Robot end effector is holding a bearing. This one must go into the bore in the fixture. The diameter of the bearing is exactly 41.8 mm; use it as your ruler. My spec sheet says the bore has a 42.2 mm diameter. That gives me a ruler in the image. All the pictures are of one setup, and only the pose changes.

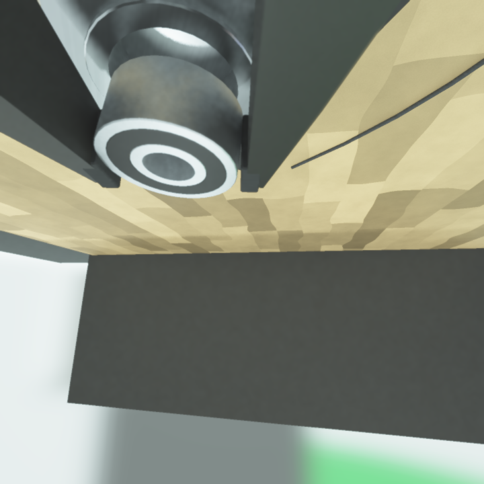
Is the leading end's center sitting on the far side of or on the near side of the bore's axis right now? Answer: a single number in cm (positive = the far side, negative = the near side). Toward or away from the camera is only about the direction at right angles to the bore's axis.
-0.3
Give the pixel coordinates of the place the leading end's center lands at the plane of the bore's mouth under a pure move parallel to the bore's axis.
(182, 83)
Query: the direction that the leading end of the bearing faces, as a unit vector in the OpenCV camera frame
[0.10, -0.96, 0.27]

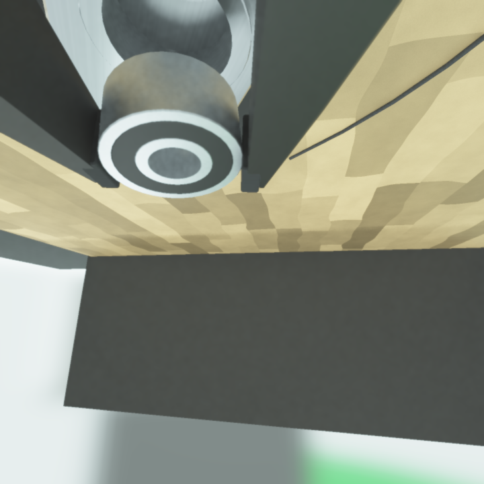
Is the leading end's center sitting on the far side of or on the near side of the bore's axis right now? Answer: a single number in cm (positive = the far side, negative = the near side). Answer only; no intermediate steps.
+0.2
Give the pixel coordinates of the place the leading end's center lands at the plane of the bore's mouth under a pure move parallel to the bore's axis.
(180, 47)
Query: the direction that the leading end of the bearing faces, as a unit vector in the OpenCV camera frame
[-0.10, -0.94, 0.33]

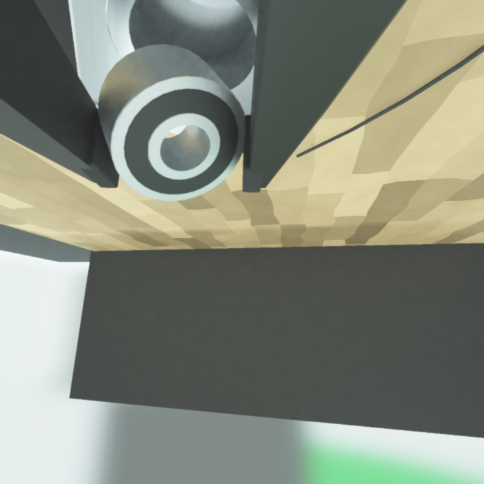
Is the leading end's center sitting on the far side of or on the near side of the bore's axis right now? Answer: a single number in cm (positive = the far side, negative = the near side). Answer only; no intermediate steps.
+0.7
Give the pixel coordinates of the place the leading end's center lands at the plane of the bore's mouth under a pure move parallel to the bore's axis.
(172, 60)
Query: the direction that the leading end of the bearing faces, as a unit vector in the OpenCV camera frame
[-0.44, -0.75, 0.49]

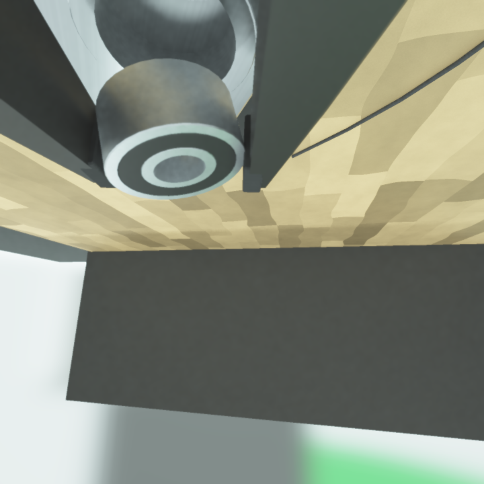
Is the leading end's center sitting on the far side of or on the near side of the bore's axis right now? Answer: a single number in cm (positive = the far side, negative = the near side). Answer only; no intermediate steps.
+0.6
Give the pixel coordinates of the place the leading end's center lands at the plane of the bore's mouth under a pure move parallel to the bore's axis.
(174, 60)
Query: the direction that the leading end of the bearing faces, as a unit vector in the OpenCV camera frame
[-0.24, -0.95, 0.21]

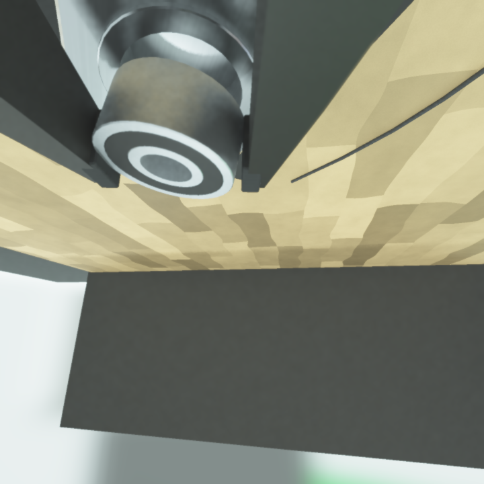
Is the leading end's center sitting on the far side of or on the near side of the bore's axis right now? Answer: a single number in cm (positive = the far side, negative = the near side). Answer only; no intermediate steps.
-0.6
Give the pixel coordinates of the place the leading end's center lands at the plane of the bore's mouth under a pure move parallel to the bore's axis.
(185, 79)
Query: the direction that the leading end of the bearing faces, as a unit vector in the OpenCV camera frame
[0.18, -0.95, 0.24]

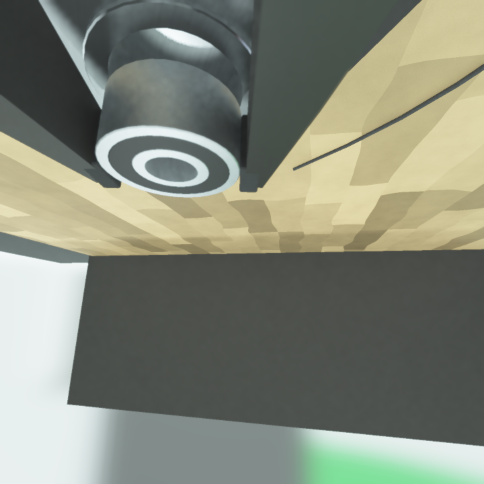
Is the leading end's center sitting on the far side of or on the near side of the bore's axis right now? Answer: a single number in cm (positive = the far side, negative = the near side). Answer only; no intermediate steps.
0.0
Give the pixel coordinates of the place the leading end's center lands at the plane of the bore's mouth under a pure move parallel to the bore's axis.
(178, 91)
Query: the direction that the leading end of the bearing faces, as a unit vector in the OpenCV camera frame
[0.02, -0.97, 0.23]

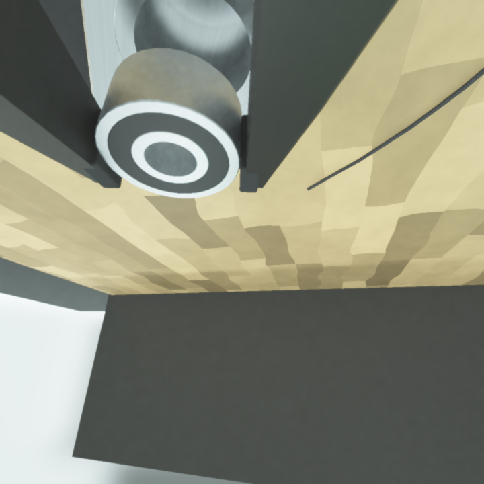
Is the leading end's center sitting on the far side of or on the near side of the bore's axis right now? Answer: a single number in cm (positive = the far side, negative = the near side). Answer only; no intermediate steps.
+0.1
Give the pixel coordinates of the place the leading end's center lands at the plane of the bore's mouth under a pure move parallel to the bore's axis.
(188, 57)
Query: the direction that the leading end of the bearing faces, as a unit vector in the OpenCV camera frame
[0.04, -0.92, 0.39]

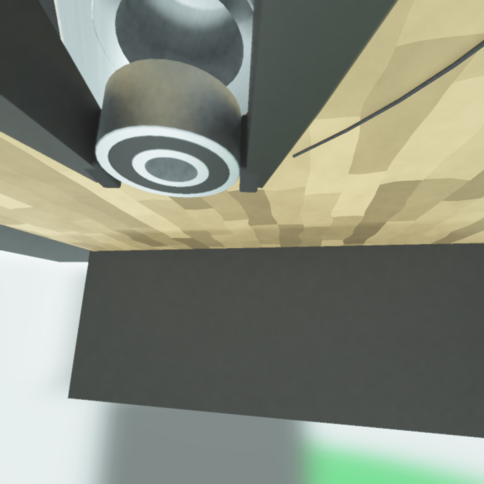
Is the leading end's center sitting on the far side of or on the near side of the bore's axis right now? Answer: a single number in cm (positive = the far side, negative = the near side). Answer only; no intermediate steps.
0.0
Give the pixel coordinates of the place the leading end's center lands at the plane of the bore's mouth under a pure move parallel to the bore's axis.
(182, 50)
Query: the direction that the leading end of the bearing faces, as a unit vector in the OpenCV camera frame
[0.02, -0.97, 0.23]
